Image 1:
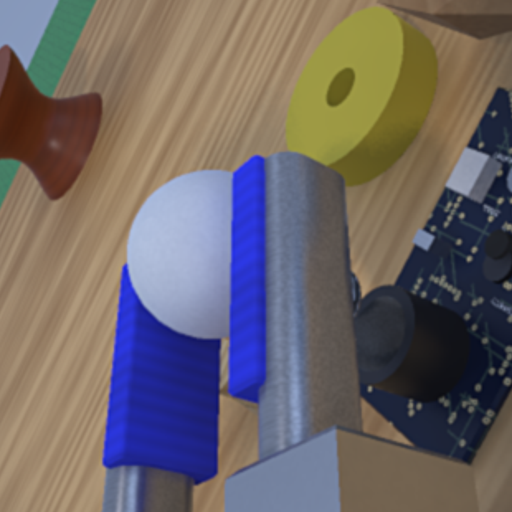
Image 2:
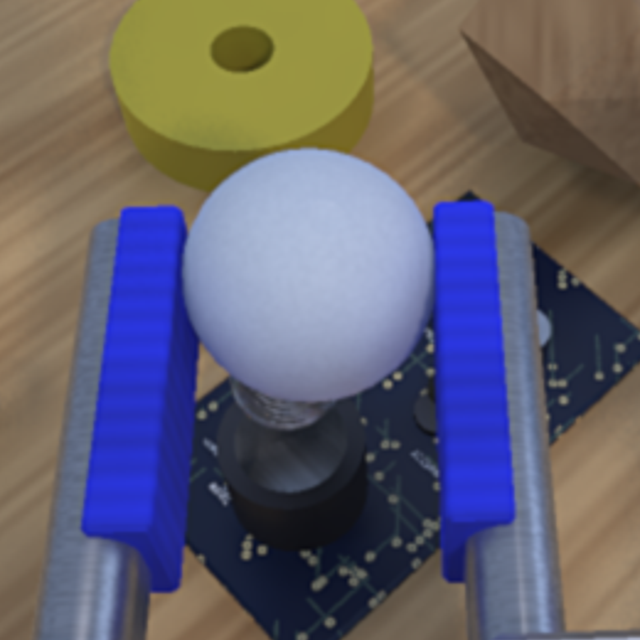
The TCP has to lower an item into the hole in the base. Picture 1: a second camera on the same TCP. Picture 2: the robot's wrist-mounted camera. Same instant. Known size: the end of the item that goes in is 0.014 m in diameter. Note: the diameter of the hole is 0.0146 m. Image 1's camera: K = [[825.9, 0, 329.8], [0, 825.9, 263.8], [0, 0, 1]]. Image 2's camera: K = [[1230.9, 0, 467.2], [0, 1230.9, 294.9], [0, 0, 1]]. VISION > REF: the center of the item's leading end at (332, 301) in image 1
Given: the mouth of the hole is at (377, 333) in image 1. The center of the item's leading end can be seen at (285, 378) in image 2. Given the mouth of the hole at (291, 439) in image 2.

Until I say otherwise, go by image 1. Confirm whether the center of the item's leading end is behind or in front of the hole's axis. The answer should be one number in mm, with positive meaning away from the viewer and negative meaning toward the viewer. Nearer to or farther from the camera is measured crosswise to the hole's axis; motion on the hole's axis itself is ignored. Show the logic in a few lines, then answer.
Image 1: leading end at (332, 301), hole at (377, 333)
Image 2: leading end at (285, 378), hole at (291, 439)
Let g be the gap along the axis, d the offset away from image 1's camera, and s the offset downward in image 1
s ≈ -2.5 mm
In image 1 it looks 9.6 mm out along the axis: 0.77 g + 0.64 d + 0.01 s = 9.6
In image 2 it looks 0.7 mm across the axis (right is positive): -0.66 d - 0.75 s = 0.7
Solving: g = 11.0 mm, d = 1.8 mm
So: 1.8
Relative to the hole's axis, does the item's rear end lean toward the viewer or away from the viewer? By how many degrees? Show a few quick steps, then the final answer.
If it were straight, the item would be seen about 54° from end-on
It's seen about 41° from end-on
Its rear end leans 54 - 41 = 13° toward the viewer, so its leading end points away from the viewer
So: 13° toward
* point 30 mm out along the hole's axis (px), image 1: (246, 283)
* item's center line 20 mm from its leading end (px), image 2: (301, 314)
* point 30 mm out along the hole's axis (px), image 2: (268, 319)
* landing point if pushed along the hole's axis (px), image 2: (292, 418)
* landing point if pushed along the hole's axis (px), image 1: (376, 319)
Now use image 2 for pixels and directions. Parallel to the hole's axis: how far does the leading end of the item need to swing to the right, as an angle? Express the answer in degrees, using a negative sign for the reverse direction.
8
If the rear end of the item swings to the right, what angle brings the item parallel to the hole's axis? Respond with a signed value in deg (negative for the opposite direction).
-8
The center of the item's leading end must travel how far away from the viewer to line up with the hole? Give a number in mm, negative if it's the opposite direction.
-3.0
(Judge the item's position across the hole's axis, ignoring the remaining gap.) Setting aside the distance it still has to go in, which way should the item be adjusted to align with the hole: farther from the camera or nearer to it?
Nearer
